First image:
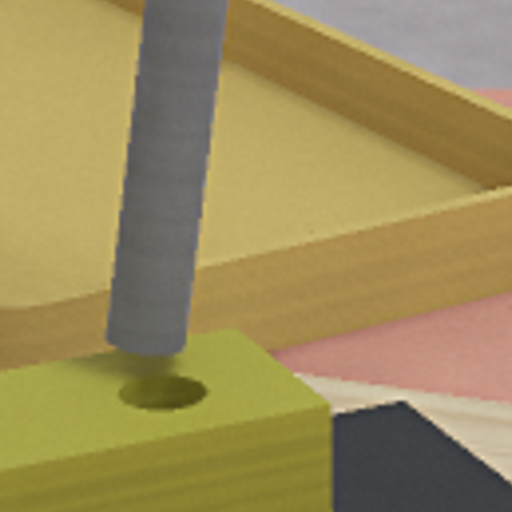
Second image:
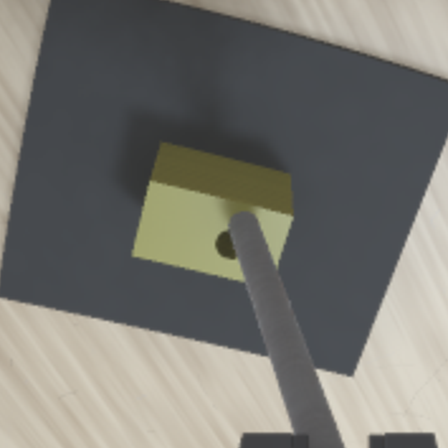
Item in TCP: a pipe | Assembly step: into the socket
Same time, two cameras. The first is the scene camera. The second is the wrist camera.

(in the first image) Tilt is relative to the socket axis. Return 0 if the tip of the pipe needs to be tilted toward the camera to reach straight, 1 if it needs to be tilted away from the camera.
1

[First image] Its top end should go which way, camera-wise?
Toward the camera.

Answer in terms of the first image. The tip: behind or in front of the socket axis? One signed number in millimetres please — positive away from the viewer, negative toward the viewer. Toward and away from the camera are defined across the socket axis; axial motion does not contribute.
6.8

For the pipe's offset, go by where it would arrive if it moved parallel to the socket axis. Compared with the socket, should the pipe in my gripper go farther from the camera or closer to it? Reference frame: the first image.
It should go closer to the camera.

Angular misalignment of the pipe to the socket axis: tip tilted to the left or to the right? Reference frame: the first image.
Left

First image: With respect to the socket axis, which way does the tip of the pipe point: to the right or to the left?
Left

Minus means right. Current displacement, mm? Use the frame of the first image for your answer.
1.5 mm
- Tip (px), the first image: x=145, y=342
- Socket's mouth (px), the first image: x=162, y=392
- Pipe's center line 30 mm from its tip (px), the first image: x=182, y=34
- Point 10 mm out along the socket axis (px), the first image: x=160, y=292
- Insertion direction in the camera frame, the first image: [0.03, 0.93, 0.37]
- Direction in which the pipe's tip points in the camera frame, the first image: [-0.11, 0.95, 0.29]
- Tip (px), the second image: x=243, y=225
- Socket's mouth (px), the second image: x=231, y=244
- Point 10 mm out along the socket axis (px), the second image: x=230, y=261
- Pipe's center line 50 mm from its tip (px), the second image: x=279, y=327
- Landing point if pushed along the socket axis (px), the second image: x=243, y=221
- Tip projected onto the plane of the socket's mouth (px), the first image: x=145, y=364
